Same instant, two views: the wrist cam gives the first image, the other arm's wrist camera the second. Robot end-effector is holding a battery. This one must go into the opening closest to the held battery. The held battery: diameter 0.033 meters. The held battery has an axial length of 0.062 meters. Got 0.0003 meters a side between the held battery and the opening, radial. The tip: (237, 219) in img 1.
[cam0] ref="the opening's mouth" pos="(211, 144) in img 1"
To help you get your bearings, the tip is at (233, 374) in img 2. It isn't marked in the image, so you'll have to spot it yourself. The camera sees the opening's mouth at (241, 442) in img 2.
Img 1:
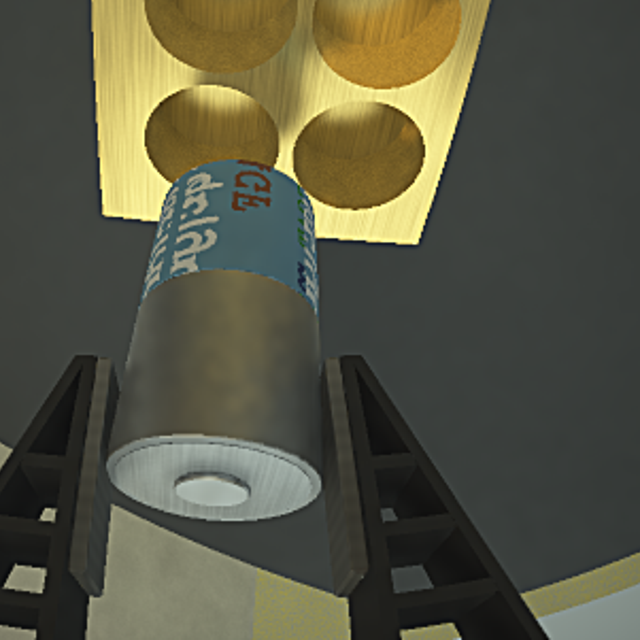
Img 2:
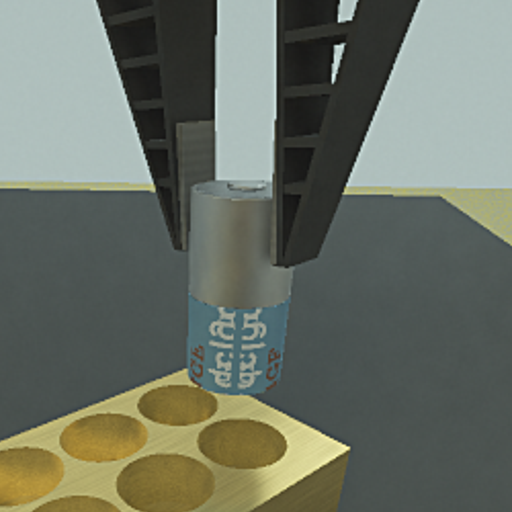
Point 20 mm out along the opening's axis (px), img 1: (202, 196)
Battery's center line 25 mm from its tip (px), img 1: (229, 309)
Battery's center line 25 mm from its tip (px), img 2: (238, 306)
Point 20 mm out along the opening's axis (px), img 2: (245, 395)
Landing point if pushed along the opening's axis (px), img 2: (229, 431)
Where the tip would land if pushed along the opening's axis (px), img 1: (243, 153)
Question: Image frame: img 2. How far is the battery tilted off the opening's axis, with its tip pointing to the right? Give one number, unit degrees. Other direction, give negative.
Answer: 0
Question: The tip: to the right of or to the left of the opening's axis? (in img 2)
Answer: Left
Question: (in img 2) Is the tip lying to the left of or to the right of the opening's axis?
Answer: Left
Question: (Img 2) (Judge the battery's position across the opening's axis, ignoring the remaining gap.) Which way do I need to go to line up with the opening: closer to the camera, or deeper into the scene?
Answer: Closer to the camera.
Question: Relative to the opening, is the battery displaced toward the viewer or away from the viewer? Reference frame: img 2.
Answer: Away from the viewer
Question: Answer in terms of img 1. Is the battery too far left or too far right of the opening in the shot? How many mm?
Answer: Right, 8 mm
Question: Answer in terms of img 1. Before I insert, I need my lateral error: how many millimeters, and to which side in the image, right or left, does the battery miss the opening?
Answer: 8 mm, right
